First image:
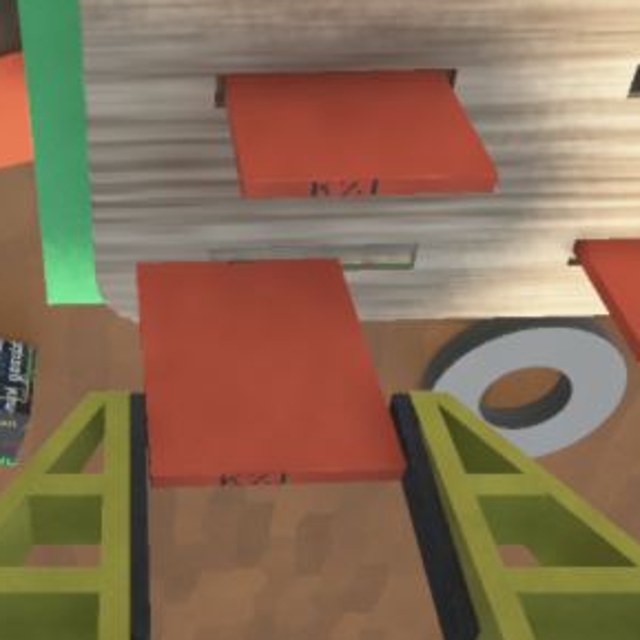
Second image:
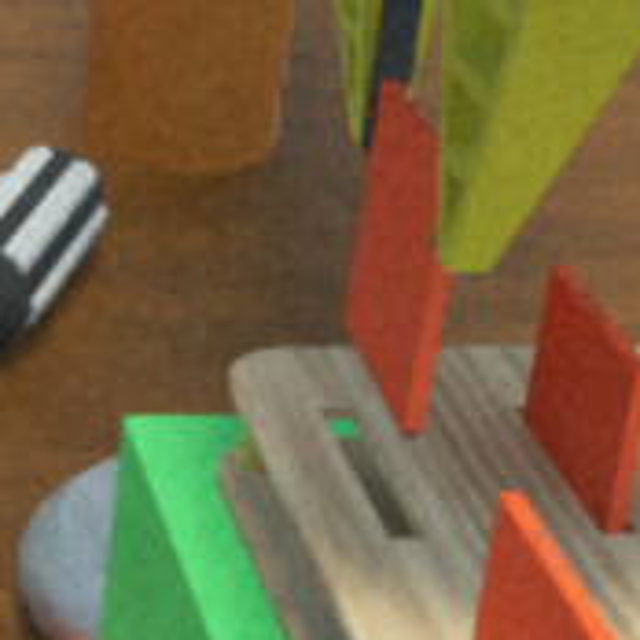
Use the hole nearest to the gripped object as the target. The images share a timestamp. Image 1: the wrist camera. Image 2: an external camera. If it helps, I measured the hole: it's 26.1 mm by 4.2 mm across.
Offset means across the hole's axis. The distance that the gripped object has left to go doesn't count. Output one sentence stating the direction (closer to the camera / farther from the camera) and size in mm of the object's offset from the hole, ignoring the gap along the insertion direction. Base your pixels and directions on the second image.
The object is 10.8 mm farther from the camera.

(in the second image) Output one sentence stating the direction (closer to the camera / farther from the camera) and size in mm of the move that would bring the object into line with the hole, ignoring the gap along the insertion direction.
Move it 10.8 mm closer to the camera.

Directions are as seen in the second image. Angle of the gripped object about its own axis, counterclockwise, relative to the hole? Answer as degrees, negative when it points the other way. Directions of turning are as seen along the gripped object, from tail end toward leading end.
-1.2

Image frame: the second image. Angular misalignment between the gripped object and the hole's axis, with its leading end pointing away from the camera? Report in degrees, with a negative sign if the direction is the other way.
1.5

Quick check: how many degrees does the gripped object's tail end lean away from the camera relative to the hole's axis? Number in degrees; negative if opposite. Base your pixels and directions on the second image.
-1.5
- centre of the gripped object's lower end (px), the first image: (236, 265)
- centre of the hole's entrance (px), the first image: (312, 258)
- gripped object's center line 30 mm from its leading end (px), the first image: (275, 462)
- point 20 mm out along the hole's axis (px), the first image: (340, 371)
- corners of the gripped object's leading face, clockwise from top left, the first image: (136, 261), (338, 256), (335, 270), (135, 275)
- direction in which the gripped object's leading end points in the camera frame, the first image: [-0.04, -0.66, 0.75]
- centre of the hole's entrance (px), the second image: (371, 470)
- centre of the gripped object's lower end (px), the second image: (380, 378)
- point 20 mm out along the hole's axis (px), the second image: (397, 310)
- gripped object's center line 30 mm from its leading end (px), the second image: (420, 142)
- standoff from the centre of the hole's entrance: 5.6 mm
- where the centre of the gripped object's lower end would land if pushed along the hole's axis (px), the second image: (373, 421)
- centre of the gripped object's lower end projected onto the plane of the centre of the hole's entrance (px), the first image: (232, 237)

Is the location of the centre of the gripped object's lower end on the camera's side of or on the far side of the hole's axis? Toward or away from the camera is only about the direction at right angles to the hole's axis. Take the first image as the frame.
camera's side

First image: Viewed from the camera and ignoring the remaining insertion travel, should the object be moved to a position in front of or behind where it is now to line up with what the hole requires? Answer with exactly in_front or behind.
behind
